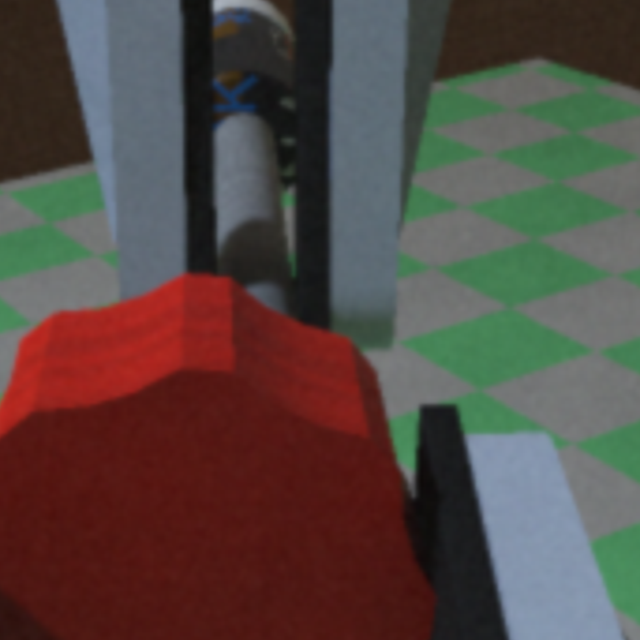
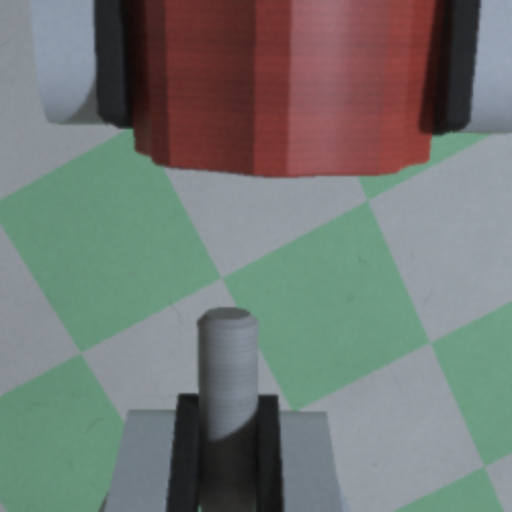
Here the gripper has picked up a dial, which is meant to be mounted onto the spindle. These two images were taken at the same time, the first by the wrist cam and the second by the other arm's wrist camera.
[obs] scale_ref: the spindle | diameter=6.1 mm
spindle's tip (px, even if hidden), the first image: [262, 384]
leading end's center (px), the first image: [189, 483]
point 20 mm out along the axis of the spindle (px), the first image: [273, 518]
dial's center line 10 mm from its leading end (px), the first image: [187, 562]
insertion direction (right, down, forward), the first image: [-0.06, -0.48, 0.87]
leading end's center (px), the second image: [281, 156]
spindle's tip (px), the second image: [227, 313]
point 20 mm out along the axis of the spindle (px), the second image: [227, 91]
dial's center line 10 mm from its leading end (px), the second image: [284, 35]
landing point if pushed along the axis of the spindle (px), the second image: [278, 312]
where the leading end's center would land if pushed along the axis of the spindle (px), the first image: [190, 389]
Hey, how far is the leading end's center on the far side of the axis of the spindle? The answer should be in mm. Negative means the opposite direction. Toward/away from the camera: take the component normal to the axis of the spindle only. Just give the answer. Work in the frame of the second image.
+0.4
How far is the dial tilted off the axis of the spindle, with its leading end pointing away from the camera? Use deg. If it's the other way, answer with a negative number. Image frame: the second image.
0
